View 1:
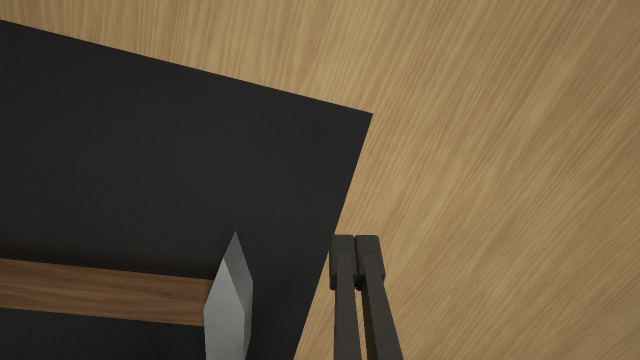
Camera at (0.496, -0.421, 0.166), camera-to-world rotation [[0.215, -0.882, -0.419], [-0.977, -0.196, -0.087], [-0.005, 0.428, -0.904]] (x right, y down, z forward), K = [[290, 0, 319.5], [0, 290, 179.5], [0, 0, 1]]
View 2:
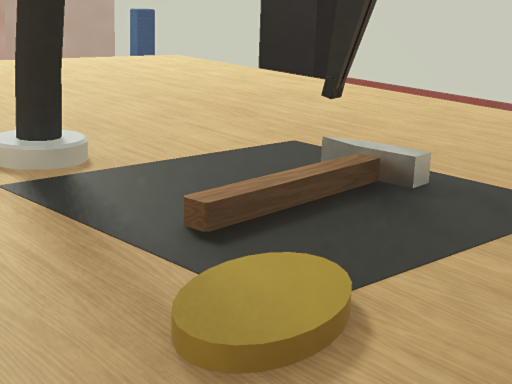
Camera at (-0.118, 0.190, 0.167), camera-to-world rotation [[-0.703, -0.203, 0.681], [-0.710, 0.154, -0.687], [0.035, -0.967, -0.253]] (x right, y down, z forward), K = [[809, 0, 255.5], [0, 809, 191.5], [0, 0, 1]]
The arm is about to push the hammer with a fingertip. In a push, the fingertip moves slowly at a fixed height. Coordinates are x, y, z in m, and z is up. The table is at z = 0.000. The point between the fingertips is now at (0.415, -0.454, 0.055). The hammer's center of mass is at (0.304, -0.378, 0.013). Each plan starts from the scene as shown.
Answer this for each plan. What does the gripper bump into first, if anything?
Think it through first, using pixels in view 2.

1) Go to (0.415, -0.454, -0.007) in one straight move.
Path of the gripper's tip: (331, 96) to (327, 154)
Height above the table: 0.055 m to -0.007 m
After 0.054 m, a finger hits the table at (337, 148).
Answer: The table

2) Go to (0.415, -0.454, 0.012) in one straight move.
Path of the gripper's tip: (331, 96) to (328, 136)
Height above the table: 0.055 m to 0.012 m
Nothing is in the way.
Answer: Nothing
